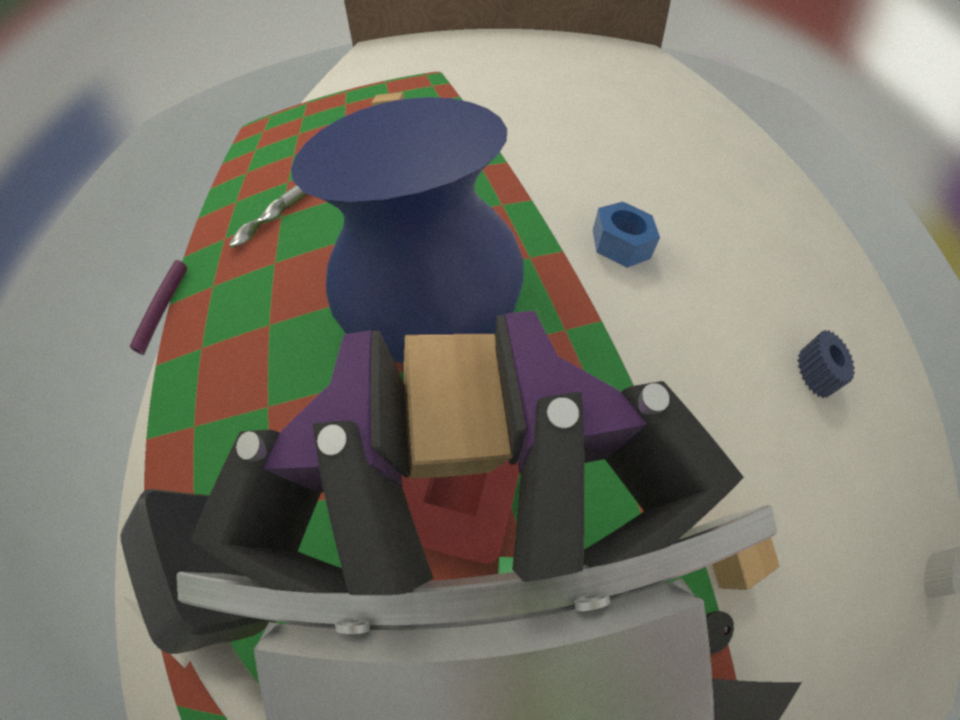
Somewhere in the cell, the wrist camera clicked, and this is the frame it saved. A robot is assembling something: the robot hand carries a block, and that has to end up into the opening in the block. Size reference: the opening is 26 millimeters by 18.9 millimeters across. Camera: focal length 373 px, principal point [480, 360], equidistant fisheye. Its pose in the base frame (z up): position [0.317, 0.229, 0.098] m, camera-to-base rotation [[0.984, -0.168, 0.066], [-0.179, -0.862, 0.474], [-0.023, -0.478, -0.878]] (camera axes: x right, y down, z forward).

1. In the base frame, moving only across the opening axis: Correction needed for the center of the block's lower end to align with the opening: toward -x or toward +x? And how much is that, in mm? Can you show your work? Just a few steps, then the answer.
Move to the right ≈ -0.2 mm, along [0.98, -0.18, 0.00]
Move toward the bottom of the picture ≈ 2.8 mm, along [-0.18, -0.98, 0.00]
x: -0.2 × 0.98 + 2.8 × -0.18 = -0.7 mm
So: 0.7 mm -x
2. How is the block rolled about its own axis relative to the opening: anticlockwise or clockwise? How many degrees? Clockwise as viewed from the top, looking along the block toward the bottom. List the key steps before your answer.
Across its bottom, its midline runs from [408, 425] to [479, 421]
Matched to the opening, that would run from [410, 412] to [478, 434]
So it's rolled about 21° anticlockwise
So: 21 degrees anticlockwise
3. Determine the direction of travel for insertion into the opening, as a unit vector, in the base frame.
[0.00, 0.00, -1.00]
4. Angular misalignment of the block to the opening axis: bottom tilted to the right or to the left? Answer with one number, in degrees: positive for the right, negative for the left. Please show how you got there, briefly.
Bottom at [444, 423]
20 mm back along its center line: [456, 394]
If it were straight, that would be at [432, 388]
The difference has a component of 23.8 px to the right
At about 5.39 px/mm, that's 23.8 / 5.39 = 4.4 mm
Its top leans asin(4.4 / 20) = 13° that way, so its bottom points to the left
So: -13
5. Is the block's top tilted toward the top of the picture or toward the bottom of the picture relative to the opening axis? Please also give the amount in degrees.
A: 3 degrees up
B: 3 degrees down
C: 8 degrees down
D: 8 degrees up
B
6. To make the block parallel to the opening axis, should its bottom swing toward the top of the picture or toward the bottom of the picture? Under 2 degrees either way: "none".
Down
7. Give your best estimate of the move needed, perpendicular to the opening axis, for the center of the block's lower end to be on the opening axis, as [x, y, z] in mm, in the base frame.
[-0.7, -2.7, 0.0]
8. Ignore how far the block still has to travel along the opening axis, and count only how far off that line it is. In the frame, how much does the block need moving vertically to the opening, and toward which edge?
2.8 mm, toward the bottom edge
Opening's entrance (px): [458, 474]
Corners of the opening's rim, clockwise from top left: [443, 433], [494, 445], [476, 516], [422, 502]
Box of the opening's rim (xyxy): [422, 433, 494, 516]
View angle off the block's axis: 17 degrees
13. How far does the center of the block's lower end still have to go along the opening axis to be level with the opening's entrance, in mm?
Unclear when looking along the axis: probably 43 to 57 mm. A look from the side would settle it.
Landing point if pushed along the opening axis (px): [459, 466]
